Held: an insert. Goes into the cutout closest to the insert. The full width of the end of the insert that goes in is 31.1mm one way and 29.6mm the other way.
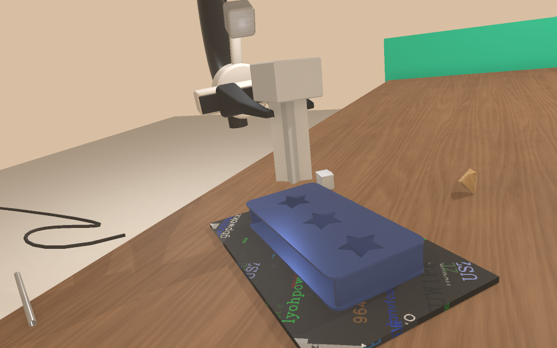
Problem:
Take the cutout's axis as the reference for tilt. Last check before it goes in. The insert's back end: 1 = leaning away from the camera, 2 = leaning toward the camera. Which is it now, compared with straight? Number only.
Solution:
1
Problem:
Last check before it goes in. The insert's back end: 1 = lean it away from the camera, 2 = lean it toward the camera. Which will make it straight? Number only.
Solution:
2
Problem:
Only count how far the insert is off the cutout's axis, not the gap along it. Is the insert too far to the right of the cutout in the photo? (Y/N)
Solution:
Y
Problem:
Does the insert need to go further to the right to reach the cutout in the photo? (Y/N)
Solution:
N
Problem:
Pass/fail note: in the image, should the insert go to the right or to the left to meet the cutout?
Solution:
To the left
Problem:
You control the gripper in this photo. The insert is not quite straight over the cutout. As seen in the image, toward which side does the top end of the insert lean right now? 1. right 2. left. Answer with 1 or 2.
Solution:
1
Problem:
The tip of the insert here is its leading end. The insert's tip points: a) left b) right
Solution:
a
